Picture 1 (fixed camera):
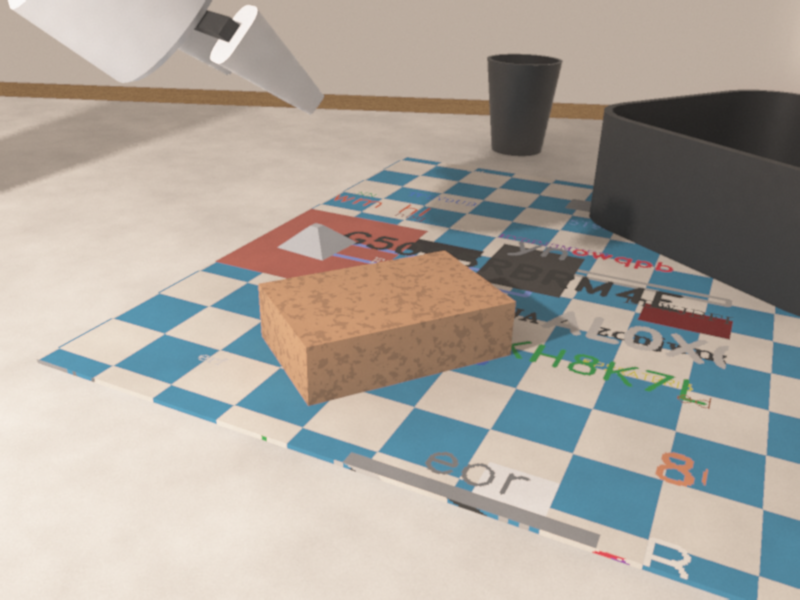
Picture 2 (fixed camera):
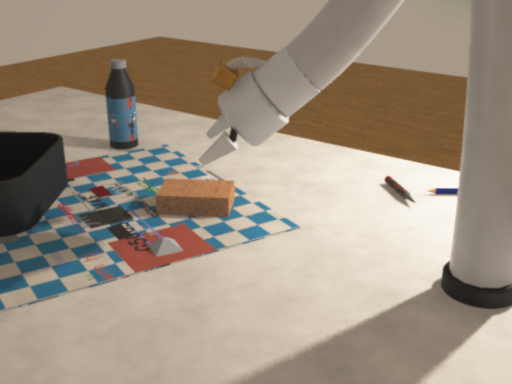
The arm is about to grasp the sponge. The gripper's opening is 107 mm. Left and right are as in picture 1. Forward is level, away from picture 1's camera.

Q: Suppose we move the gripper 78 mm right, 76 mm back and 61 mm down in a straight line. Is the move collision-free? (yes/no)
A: yes
